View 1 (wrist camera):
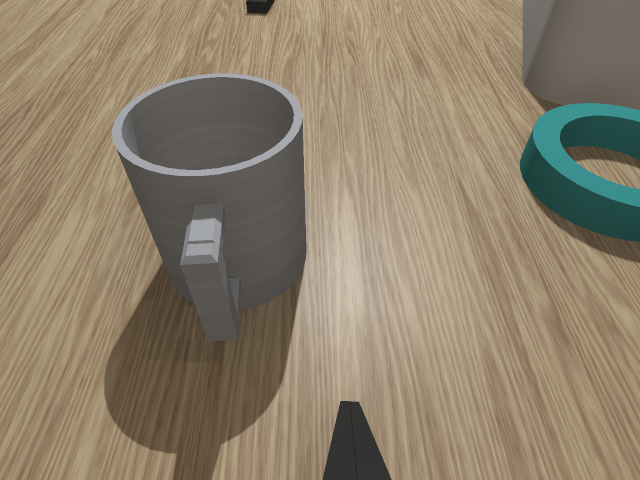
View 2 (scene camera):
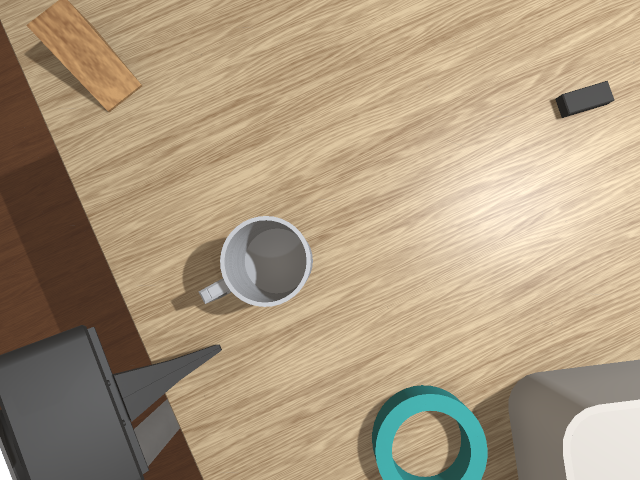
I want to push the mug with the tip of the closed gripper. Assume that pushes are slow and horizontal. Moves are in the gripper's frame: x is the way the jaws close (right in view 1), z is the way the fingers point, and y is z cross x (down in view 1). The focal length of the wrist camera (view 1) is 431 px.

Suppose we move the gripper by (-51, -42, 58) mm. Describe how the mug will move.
It slides along with almost no turn.
